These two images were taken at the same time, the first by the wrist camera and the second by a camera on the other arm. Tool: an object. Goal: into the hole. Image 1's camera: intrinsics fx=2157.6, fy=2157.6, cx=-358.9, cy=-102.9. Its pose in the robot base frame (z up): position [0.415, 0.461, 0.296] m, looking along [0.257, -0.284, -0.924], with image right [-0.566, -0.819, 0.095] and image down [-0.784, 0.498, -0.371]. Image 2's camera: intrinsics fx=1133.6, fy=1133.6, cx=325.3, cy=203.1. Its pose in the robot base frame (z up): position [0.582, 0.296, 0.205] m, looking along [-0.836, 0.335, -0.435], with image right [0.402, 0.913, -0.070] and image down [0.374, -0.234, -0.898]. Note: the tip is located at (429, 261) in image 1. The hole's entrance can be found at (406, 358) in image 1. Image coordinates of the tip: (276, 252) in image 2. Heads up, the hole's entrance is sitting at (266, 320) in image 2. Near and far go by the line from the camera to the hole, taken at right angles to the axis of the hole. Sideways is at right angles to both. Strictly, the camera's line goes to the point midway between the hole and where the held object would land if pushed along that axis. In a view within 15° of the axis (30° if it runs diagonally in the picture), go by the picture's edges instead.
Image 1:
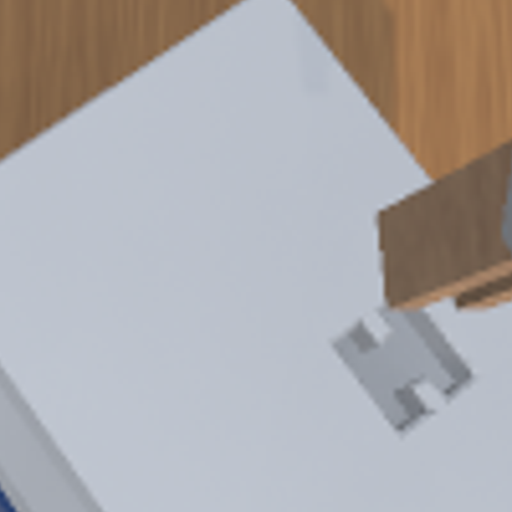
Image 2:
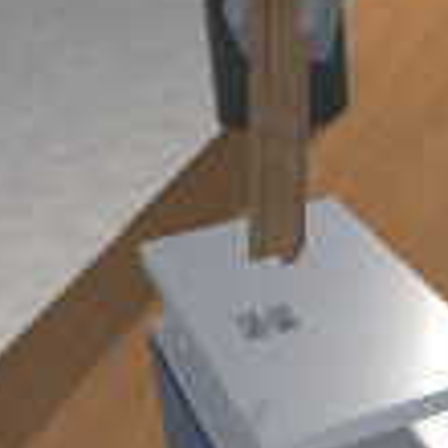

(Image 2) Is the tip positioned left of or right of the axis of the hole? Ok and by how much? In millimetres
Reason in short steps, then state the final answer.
Tip at (276, 252), hole at (266, 320)
Gap along the axis ≈ 19.3 mm
Pushed straight in, it lands at (285, 336)
Its miss has a component of 17.2 px right
Scale that way ≈ 4.91 px/mm
Offset = 17.2 / 4.91 = 3.5 mm
Answer: right, 3.5 mm
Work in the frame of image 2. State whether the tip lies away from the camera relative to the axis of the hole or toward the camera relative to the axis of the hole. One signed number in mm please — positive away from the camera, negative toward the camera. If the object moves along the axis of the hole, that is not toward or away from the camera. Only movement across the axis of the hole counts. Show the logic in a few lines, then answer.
Image 2: tip at (276, 252), hole at (266, 320)
Image 1: tip at (429, 261), hole at (406, 358)
Let g be the gap along the axis, d the offset away from image 2's camera, and s the offset to the right in image 2
s ≈ 3.5 mm
In image 2 it looks 12.8 mm out along the axis: 0.85 g + 0.52 d = 12.8
In image 1 it looks -7.3 mm across the axis (down is positive): 1.0 d - 0.09 s = -7.3
Solving: g = 19.3 mm, d = -7.0 mm
Answer: -7.0
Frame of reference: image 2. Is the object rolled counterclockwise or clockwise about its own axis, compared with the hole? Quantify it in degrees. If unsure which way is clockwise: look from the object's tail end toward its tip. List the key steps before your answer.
Across its tip, its midline runs from (253, 250) to (299, 255)
Matched to the hole, that would run from (254, 256) to (298, 249)
So it's rolled about 33° clockwise
Answer: clockwise, 33°
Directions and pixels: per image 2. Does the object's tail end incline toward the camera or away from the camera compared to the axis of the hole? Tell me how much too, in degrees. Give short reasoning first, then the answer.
Tip at (276, 252)
30 mm back along its center line: (279, 105)
If it were straight, that would be at (262, 108)
The difference has a component of 2.0 px away from the camera
At about 1.94 px/mm, that's 2.0 / 1.94 = 1.0 mm
Its tail end leans asin(1.0 / 30) = 2° that way, so its tip points toward the camera
Answer: away, 2°
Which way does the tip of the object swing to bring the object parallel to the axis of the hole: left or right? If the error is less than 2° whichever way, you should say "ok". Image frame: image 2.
right
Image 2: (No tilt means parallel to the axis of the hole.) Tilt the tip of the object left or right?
Right
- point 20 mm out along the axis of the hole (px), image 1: (496, 321)
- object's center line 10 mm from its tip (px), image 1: (468, 244)
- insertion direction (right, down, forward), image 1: [-0.09, 0.37, 0.92]
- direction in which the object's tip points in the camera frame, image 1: [0.00, 0.31, 0.95]
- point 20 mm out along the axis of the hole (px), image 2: (256, 234)
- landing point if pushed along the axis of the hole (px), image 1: (348, 301)
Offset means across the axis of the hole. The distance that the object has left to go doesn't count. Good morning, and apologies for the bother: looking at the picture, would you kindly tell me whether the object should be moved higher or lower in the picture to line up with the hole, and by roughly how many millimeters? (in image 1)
Lower, by 7.4 mm
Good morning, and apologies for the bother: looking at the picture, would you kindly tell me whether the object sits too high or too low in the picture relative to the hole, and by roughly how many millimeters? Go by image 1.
Too high, by 7.4 mm
